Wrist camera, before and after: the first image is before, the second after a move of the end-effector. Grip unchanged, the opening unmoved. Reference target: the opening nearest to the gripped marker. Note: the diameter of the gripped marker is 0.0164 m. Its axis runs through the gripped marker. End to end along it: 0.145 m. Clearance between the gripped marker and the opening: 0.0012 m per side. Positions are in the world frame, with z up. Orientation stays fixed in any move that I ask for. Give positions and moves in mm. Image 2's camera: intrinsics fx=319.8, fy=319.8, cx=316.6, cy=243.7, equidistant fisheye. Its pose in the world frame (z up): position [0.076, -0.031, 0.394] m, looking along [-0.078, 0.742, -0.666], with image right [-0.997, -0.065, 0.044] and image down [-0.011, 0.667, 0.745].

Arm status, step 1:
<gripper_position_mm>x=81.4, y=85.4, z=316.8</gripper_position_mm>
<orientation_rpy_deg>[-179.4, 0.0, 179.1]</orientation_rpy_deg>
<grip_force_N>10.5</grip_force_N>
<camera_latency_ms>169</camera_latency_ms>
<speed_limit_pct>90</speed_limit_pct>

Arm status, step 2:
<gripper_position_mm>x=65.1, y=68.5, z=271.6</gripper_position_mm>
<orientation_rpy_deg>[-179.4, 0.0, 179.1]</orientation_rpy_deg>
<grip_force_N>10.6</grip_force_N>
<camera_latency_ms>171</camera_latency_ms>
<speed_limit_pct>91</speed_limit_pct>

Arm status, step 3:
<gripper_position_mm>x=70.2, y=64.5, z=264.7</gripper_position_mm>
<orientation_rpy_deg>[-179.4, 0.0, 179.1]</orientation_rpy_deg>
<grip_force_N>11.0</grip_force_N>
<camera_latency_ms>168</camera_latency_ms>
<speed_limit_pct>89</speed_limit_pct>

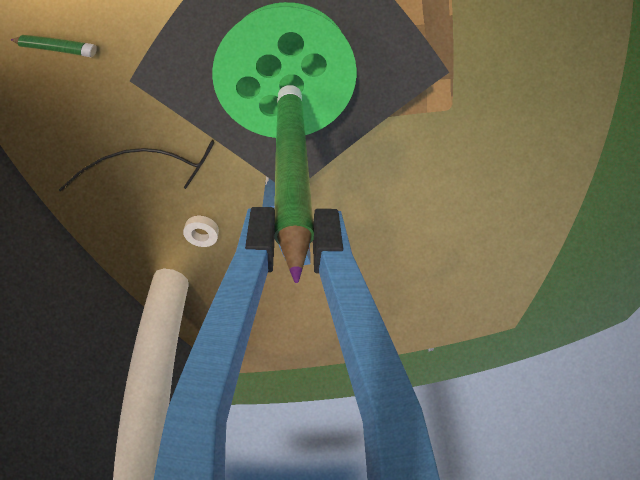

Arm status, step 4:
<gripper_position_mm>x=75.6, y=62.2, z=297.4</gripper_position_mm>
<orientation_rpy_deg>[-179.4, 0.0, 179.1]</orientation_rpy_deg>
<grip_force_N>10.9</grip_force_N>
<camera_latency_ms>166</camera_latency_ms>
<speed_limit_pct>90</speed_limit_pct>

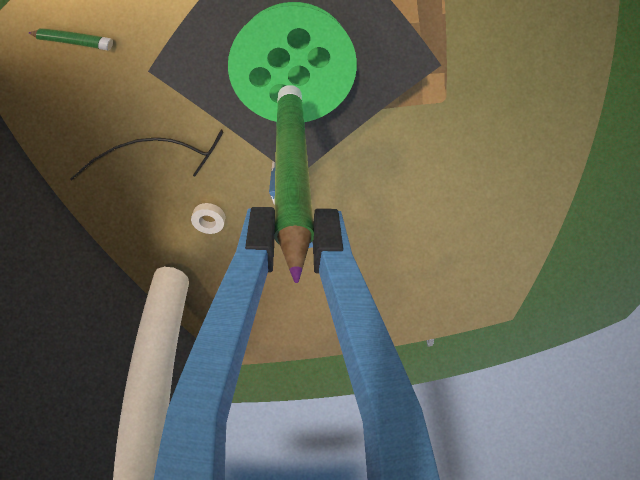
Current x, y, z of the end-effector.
x=75.6, y=62.2, z=297.4

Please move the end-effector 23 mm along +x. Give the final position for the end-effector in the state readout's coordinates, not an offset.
x=98.6, y=62.2, z=297.4

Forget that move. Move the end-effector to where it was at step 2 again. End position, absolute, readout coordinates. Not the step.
x=65.1, y=68.5, z=271.6
